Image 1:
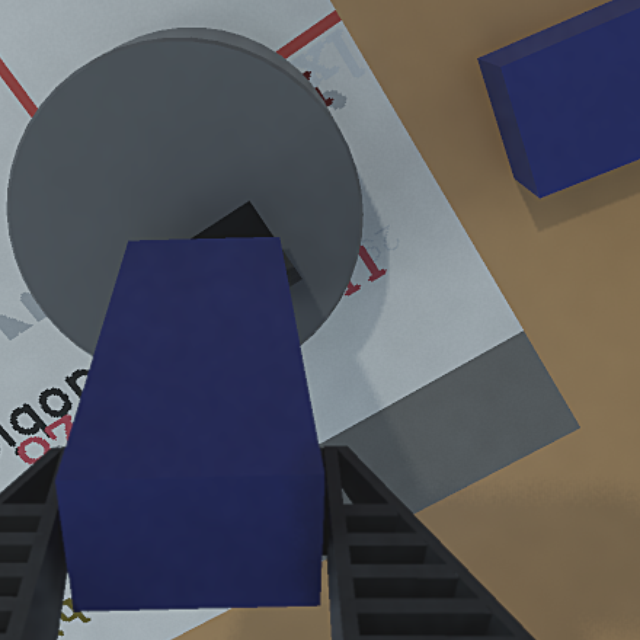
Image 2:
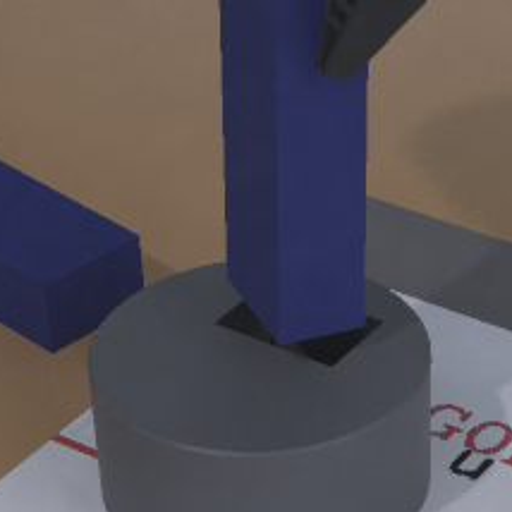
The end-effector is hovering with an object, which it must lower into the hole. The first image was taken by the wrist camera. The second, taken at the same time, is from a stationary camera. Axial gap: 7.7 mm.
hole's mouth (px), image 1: [214, 279]
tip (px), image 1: [205, 283]
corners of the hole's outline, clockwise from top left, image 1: [127, 279], [249, 200], [302, 279], [182, 352]
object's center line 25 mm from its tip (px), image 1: [203, 329]
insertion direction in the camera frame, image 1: [0.02, -0.39, 0.92]
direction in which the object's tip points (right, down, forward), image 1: [-0.01, -0.43, 0.90]
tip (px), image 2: [294, 302]
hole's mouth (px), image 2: [299, 322]
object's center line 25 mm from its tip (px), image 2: [293, 212]
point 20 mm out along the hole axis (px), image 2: [296, 254]
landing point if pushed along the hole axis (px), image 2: [295, 327]
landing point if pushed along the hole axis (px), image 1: [207, 273]
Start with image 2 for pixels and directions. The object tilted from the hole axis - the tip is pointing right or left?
left
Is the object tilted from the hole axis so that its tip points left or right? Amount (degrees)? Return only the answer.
2 deg left
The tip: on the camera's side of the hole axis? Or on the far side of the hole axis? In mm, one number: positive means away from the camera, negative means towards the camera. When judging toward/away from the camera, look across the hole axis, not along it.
-2
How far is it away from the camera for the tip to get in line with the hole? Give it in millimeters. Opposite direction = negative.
2
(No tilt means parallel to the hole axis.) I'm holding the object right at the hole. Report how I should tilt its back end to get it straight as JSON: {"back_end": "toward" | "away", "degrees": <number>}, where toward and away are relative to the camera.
{"back_end": "toward", "degrees": 3}
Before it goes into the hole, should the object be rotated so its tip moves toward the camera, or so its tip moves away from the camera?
It should be rotated so its tip moves away from the camera.
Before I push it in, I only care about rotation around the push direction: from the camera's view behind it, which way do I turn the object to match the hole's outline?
Counterclockwise
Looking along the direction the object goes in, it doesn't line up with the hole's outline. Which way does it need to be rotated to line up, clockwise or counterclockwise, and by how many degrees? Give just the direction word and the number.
counterclockwise 33
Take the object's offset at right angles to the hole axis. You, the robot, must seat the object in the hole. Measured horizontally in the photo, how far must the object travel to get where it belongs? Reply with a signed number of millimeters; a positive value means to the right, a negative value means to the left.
+1 mm
